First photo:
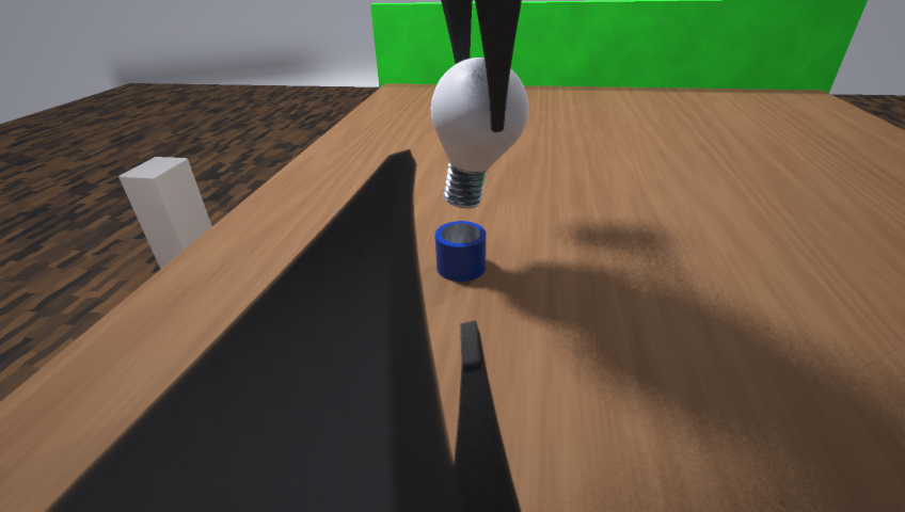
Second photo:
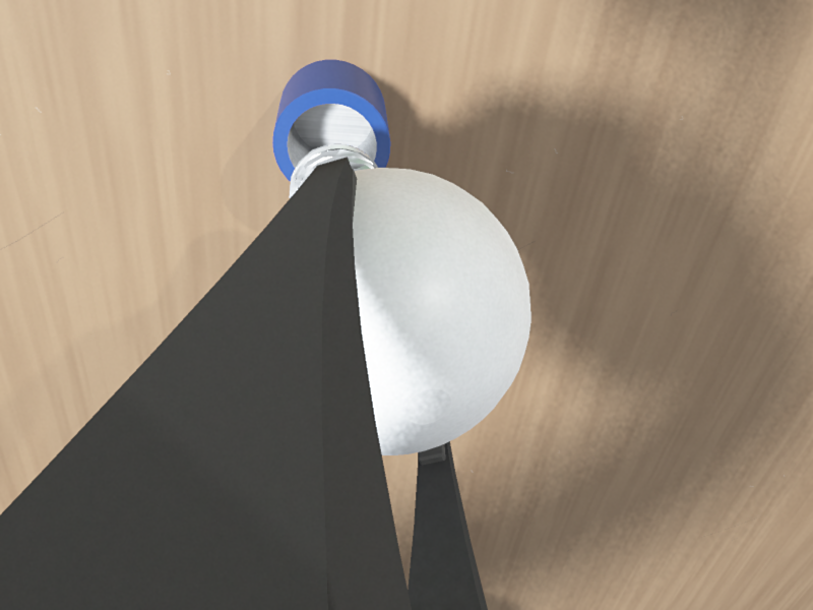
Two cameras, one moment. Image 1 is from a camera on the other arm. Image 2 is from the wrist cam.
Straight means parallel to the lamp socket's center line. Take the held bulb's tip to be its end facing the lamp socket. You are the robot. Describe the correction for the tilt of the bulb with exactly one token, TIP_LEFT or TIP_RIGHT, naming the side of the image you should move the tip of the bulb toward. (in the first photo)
TIP_RIGHT
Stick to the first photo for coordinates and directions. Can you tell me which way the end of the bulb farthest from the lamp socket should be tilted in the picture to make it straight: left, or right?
Left
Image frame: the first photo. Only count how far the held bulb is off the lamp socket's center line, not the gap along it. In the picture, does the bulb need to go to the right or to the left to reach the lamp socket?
It needs to go to the left.
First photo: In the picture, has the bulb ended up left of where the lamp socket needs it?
No
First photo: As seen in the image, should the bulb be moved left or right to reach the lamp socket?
Left
